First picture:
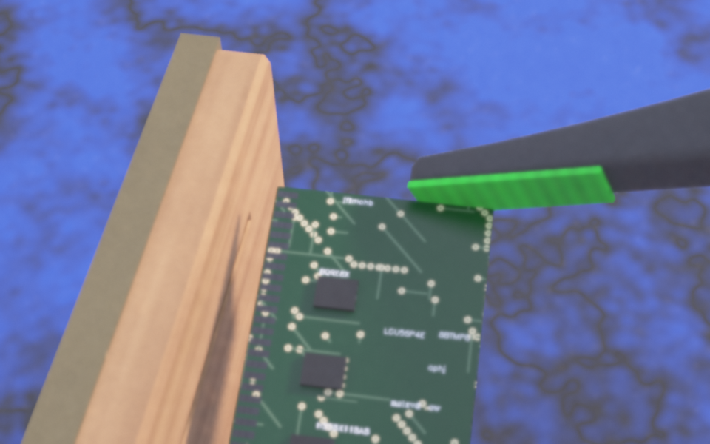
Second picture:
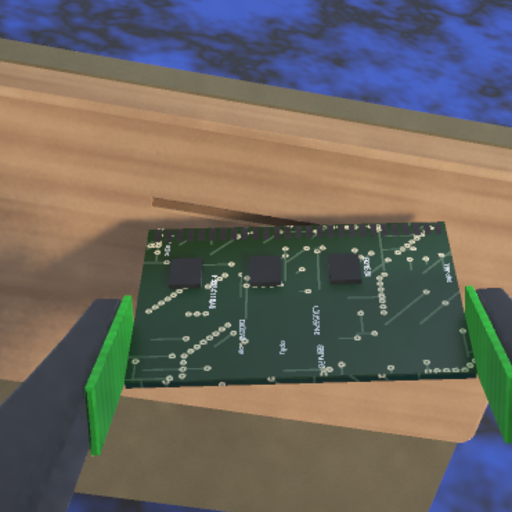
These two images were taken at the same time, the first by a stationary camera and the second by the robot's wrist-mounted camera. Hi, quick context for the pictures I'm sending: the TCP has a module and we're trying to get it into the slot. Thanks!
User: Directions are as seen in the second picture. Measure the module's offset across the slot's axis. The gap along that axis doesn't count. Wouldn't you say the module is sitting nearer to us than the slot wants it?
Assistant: Yes

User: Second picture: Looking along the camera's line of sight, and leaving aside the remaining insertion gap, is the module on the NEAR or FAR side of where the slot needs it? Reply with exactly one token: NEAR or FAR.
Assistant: NEAR

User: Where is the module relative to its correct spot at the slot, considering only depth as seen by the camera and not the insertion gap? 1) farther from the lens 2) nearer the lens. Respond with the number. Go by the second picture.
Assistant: 2

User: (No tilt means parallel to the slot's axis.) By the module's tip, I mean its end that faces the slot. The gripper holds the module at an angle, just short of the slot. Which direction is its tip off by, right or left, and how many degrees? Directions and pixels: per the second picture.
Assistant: Left, 1.7 degrees

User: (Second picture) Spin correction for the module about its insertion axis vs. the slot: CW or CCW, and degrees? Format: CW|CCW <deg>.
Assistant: CW 12.0

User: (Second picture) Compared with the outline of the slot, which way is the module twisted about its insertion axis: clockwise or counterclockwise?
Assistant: It's twisted counterclockwise.

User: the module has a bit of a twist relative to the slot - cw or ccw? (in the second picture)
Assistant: ccw
